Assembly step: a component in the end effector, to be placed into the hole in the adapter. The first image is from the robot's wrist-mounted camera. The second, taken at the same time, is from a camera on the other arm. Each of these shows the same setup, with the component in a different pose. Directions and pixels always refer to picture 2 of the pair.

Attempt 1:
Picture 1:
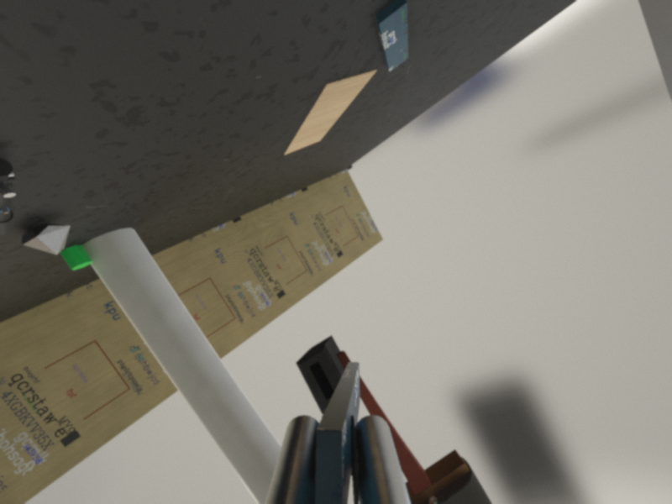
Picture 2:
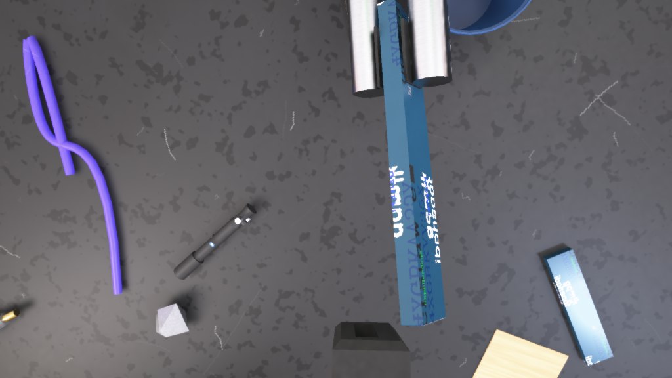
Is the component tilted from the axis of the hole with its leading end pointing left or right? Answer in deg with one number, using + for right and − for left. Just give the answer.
4
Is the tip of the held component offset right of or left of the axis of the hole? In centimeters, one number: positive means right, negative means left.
1.58
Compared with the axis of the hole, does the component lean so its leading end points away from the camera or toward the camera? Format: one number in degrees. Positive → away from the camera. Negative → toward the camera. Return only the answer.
-3
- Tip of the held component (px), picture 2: (425, 321)
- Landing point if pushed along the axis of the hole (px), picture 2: (425, 337)
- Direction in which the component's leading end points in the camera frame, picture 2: [0.04, 0.97, -0.23]

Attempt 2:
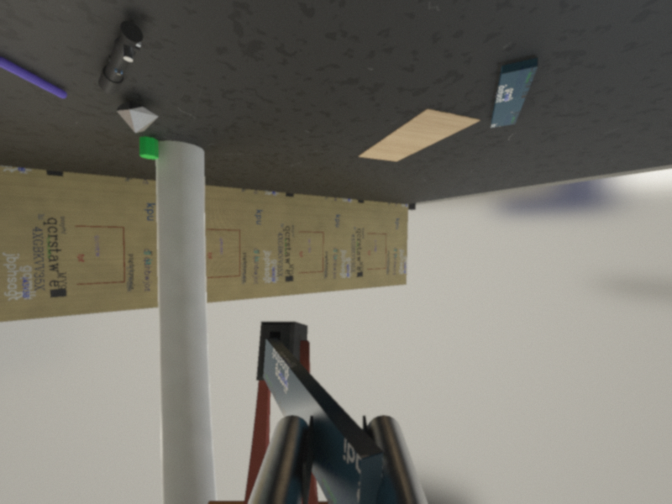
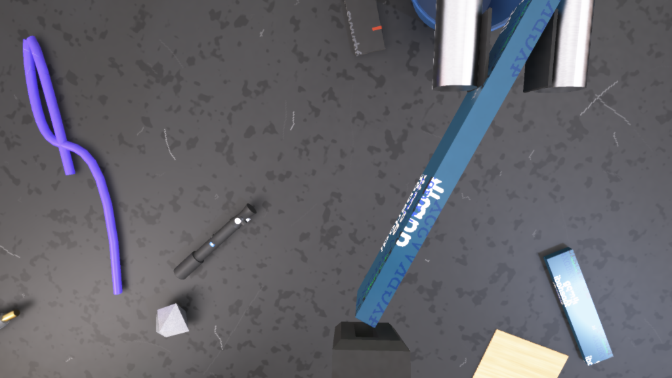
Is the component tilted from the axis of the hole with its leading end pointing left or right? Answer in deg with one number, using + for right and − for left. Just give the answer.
-28
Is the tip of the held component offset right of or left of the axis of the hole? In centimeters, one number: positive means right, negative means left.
-0.01
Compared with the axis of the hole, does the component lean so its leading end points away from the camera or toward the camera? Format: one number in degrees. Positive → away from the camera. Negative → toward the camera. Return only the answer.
15
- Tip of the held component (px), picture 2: (365, 308)
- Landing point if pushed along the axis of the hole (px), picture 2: (364, 332)
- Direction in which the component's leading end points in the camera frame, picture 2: [-0.47, 0.88, 0.11]

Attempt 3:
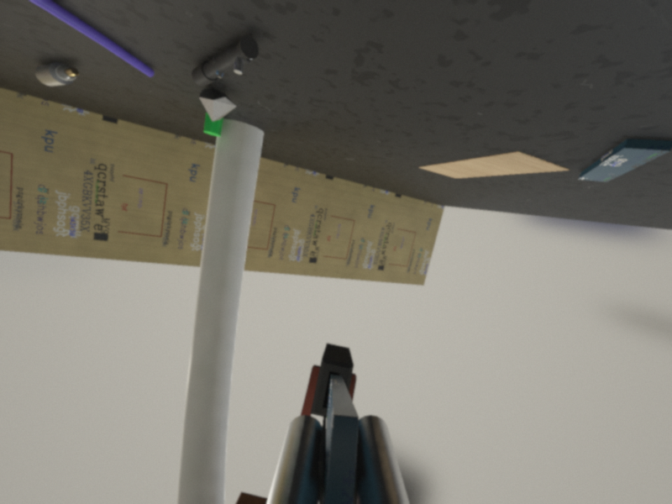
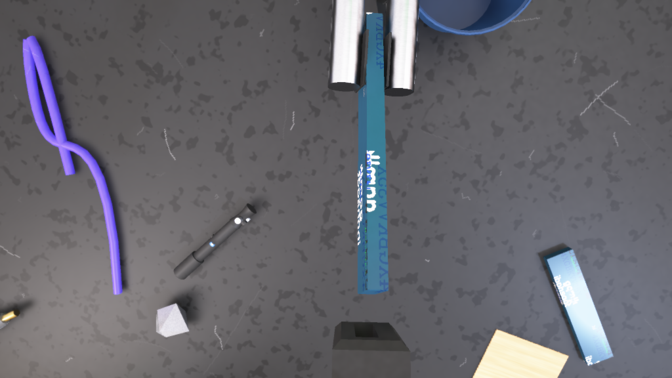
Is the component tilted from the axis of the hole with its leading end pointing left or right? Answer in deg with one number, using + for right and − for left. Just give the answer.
0
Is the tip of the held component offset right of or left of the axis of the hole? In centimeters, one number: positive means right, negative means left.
0.18
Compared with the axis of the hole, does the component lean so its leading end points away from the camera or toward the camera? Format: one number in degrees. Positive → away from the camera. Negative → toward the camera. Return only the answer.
-8
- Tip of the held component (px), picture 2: (371, 292)
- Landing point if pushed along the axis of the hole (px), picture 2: (371, 329)
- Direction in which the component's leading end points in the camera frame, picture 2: [-0.02, 0.95, -0.31]
